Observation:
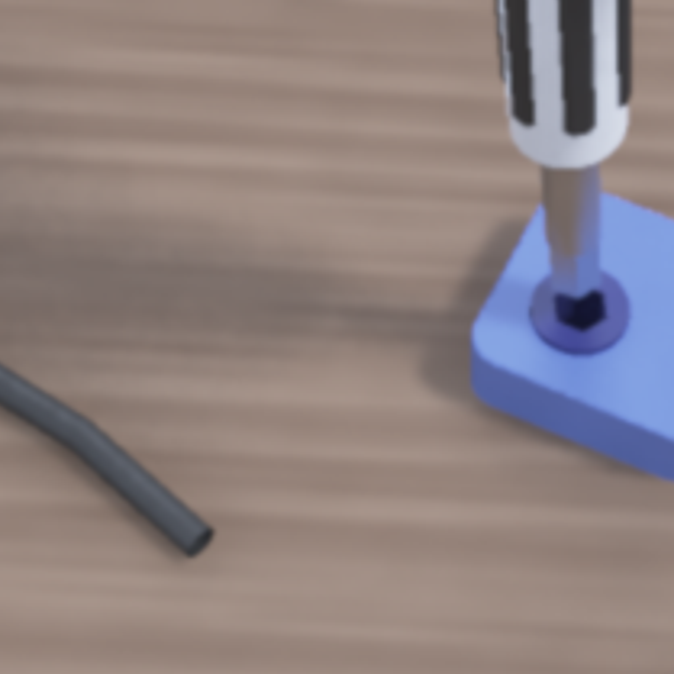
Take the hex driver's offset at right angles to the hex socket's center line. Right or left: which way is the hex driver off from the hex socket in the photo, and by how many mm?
Left, 1.1 mm
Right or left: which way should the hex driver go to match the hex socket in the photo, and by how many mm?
Right, 1.1 mm
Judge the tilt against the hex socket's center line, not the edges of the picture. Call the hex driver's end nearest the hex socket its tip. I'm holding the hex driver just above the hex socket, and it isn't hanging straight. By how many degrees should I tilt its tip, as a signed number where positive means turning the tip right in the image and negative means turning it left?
-5°
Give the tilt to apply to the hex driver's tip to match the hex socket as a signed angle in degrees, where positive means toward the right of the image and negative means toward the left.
-5°
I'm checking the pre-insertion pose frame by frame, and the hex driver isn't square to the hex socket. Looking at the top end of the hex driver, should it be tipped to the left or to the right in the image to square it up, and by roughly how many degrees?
To the right, about 5°
